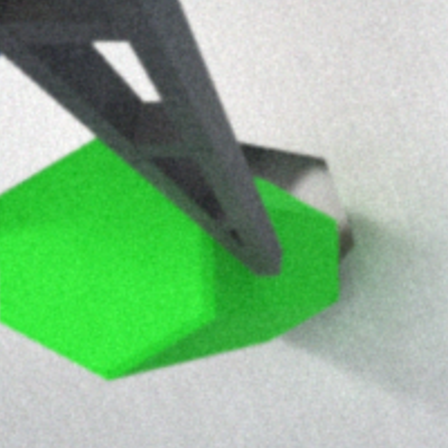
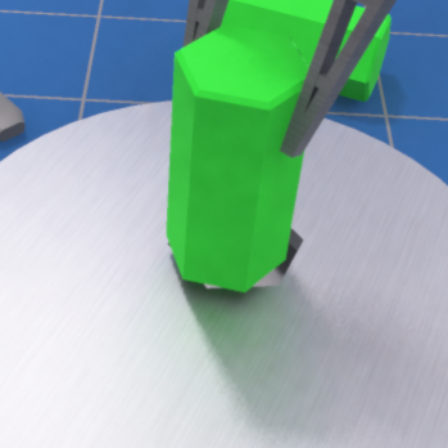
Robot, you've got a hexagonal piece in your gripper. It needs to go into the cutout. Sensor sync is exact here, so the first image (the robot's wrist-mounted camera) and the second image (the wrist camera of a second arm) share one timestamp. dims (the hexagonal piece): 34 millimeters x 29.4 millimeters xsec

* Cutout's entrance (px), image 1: (265,227)
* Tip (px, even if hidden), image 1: (270,261)
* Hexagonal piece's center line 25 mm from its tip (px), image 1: (220,260)
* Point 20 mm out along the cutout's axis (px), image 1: (226,222)
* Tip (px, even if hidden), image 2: (224,250)
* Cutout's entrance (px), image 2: (236,241)
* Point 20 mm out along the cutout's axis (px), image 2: (241,190)
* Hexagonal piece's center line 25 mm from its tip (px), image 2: (232,183)
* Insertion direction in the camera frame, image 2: [-0.05, 0.72, 0.69]
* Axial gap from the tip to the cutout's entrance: 0.004 m
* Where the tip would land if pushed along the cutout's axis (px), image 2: (223,259)
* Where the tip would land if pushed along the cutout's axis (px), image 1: (276,261)
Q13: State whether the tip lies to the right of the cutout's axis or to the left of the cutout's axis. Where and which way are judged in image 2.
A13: Left
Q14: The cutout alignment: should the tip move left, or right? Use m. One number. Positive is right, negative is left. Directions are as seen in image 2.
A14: +0.003
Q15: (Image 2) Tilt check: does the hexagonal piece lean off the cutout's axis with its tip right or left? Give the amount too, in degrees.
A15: 1° left
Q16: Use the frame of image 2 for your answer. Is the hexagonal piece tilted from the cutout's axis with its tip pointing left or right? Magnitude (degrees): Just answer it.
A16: 1° left
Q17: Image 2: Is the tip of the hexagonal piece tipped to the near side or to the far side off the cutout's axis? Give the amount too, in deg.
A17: 0°
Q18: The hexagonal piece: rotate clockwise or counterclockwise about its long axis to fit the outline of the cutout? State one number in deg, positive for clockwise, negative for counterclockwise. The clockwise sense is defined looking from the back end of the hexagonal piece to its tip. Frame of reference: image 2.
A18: -18
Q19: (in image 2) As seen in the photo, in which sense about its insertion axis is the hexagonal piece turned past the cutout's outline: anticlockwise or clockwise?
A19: clockwise
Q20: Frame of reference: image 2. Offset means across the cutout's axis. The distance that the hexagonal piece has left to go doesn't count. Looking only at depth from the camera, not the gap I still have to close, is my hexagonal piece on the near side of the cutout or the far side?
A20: It's on the near side.
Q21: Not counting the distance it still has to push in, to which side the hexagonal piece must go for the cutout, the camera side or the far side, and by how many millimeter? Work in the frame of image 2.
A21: To the far side, 7 mm.
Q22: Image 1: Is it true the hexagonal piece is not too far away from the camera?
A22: Yes
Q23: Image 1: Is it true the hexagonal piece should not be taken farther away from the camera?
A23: No
